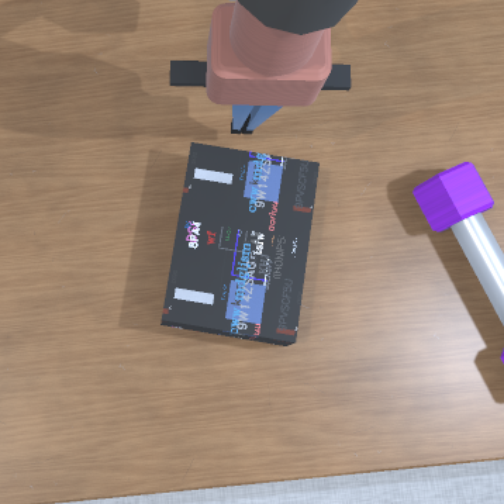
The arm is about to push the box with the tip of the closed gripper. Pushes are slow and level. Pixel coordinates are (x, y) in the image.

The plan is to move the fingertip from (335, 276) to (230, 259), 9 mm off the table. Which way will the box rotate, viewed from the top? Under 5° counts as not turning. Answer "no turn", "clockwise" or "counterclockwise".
clockwise
